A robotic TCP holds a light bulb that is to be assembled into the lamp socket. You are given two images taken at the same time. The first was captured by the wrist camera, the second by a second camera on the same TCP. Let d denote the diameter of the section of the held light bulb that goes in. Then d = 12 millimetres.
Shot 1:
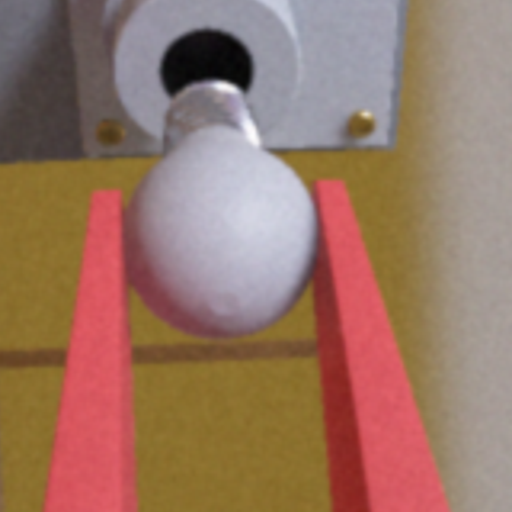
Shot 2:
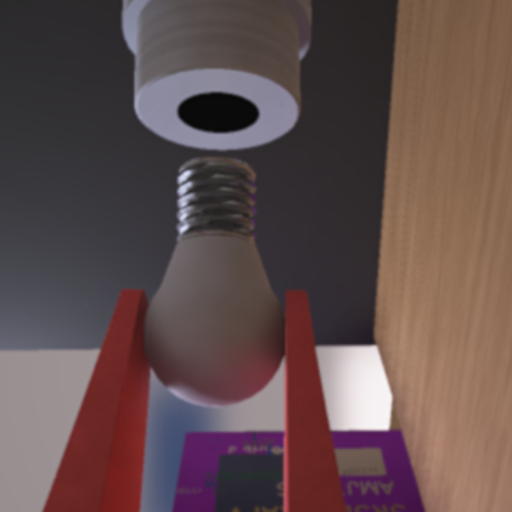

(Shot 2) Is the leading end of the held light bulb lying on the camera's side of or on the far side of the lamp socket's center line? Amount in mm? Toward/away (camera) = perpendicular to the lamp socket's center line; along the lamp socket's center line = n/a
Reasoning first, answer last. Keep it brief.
Shot 2: leading end at [217, 172], lamp socket at [218, 113]
Shot 1: leading end at [209, 121], lamp socket at [206, 71]
Let g be the gap along the axis, d the offset away from shot 2's camera, and s the offset to the right in shot 2
s ≈ -0.2 mm
In shot 2 it looks 8.3 mm out along the axis: 0.88 g + 0.47 d = 8.3
In shot 1 it looks 6.3 mm out along the axis: 0.45 g - 0.89 d - 0.1 s = 6.3
Solving: g = 10.4 mm, d = -1.8 mm
Answer: Camera's side, 1.8 mm
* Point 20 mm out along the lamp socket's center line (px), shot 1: [211, 148]
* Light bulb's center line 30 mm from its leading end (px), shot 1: [222, 267]
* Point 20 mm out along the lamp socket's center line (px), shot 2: [218, 236]
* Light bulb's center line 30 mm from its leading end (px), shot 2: [215, 367]
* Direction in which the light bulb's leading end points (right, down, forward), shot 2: [0.00, -0.99, 0.14]
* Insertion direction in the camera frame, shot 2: [-0.01, -0.99, 0.14]
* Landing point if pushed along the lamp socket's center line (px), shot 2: [217, 108]
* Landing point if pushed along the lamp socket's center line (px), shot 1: [207, 83]
